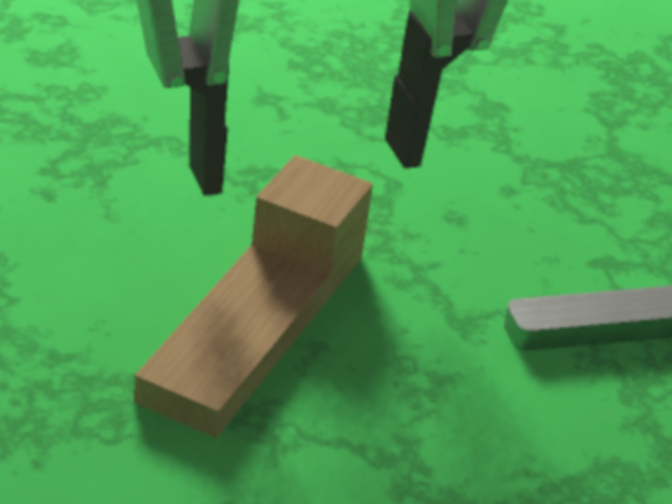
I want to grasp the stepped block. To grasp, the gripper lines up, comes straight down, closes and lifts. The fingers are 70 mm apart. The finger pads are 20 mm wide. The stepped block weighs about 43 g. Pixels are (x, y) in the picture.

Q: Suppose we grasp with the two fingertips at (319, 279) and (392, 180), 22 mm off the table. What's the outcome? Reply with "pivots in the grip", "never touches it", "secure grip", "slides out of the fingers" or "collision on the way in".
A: secure grip
